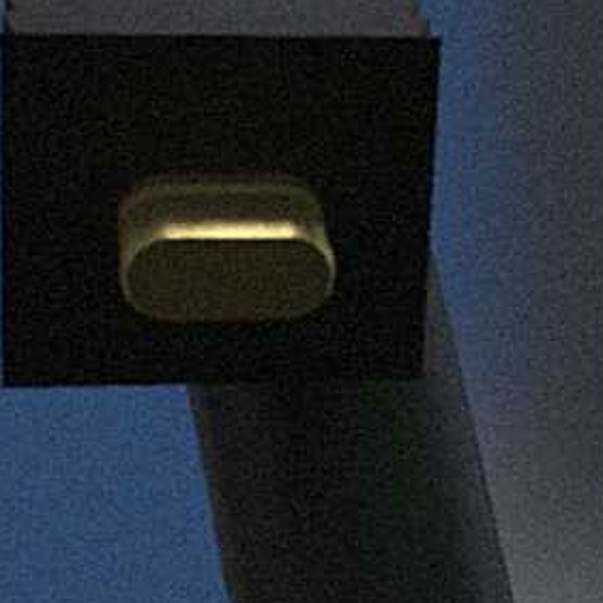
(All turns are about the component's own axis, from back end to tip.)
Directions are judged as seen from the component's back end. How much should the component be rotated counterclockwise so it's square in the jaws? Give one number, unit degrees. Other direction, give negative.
6.6
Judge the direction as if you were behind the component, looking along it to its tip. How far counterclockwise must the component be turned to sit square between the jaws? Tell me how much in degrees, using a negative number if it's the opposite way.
6.6
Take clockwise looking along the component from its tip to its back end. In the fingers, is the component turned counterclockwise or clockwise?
counterclockwise
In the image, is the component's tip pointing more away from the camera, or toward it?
toward
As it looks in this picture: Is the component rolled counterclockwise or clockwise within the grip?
counterclockwise
